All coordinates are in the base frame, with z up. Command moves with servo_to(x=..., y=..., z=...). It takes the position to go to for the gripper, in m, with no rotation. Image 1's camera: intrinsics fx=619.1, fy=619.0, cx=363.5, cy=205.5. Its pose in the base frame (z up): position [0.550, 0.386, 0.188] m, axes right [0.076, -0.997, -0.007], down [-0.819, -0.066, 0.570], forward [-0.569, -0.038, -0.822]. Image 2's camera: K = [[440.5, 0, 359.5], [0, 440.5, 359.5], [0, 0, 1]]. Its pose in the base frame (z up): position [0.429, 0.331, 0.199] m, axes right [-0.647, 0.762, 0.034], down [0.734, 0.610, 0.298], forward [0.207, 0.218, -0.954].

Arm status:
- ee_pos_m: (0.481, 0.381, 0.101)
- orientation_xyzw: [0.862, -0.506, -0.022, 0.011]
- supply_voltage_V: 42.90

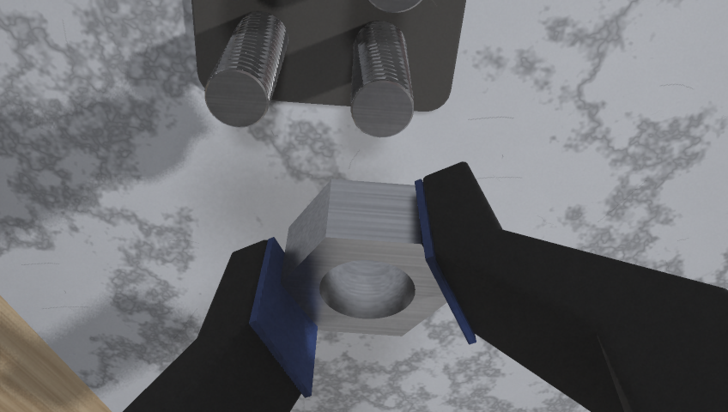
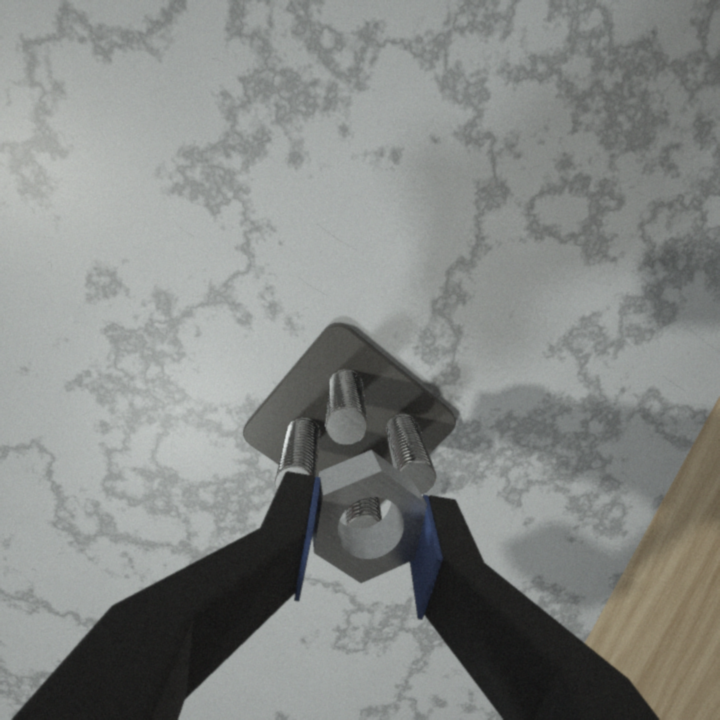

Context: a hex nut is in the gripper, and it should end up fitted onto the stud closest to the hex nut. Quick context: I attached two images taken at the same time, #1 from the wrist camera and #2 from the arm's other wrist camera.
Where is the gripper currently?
(0.481, 0.381, 0.101)
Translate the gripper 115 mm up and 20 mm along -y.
servo_to(x=0.481, y=0.361, z=0.216)
